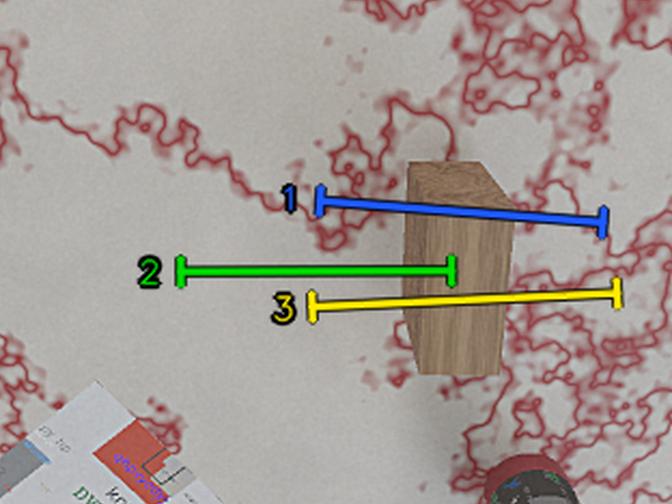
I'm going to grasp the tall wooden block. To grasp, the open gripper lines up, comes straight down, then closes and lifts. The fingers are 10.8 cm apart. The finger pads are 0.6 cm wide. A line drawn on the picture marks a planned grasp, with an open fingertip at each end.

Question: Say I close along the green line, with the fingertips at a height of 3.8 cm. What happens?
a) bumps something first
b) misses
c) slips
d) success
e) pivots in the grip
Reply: a
